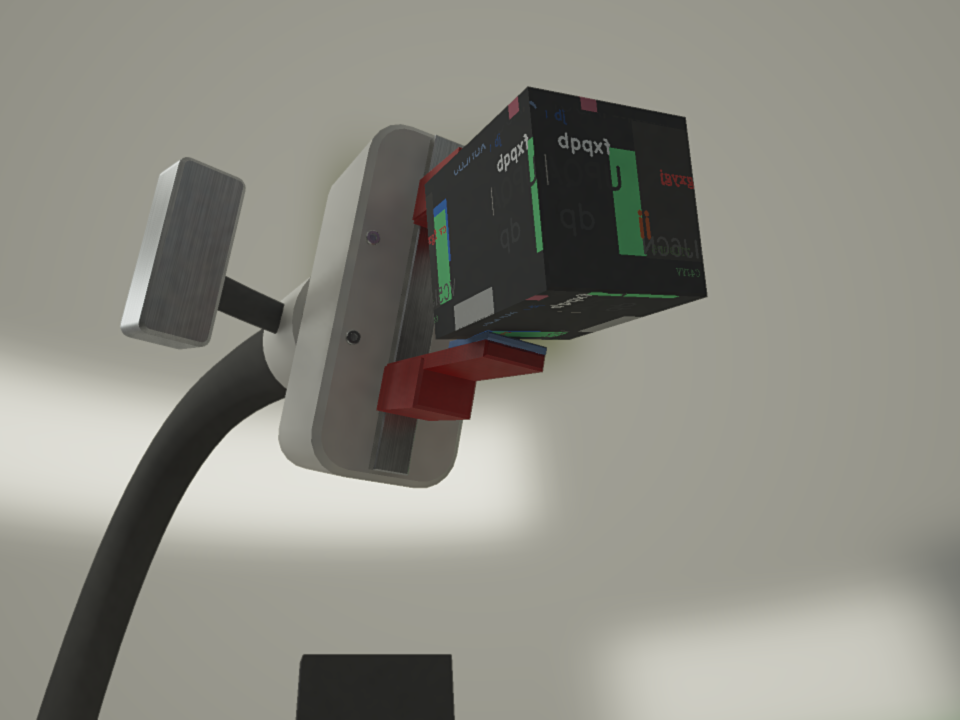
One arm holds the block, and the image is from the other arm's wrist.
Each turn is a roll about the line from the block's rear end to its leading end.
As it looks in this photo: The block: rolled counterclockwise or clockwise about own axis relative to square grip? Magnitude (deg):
counterclockwise, 14 degrees
